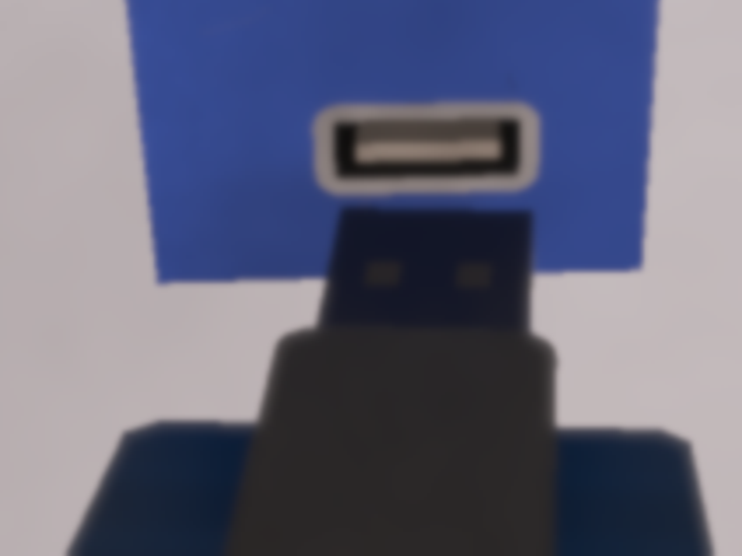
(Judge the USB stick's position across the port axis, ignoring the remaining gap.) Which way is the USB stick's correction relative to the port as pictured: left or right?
Left
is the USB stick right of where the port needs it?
yes
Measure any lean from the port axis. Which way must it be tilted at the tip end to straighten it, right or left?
left
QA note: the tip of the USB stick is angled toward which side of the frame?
Right
